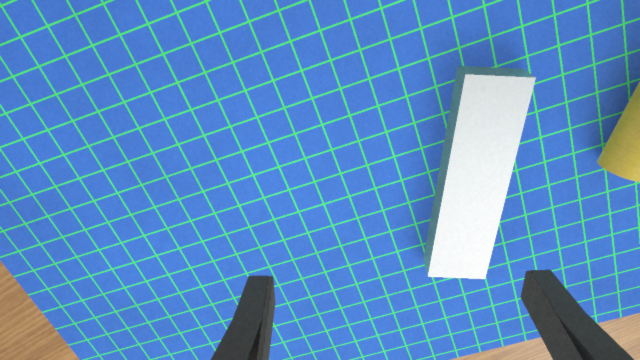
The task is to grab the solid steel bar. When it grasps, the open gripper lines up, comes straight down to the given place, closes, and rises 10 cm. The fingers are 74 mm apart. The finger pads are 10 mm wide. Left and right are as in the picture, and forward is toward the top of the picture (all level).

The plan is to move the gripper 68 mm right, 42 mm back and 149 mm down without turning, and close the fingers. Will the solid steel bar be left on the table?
No

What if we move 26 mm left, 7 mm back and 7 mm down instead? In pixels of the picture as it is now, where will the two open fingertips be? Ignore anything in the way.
(196, 291) and (429, 286)

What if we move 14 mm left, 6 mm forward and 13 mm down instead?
(233, 246) and (467, 241)

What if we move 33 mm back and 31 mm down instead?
(284, 303) and (477, 300)

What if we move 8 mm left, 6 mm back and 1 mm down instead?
(250, 300) and (492, 295)

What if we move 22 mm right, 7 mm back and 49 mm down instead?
(340, 220) and (530, 216)

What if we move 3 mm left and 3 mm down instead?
(267, 281) and (510, 276)

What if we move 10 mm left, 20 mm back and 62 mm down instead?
(265, 231) and (439, 227)
